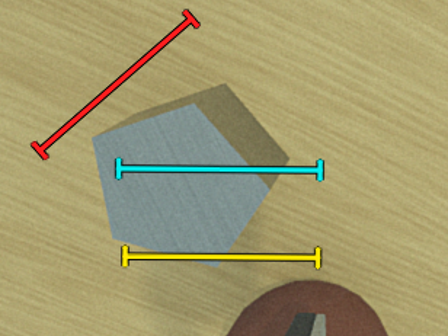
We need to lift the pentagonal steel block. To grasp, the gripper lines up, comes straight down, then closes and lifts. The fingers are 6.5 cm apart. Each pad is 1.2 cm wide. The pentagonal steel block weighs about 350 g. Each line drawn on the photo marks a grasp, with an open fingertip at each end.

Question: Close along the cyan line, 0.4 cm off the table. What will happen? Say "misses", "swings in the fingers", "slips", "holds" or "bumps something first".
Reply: holds
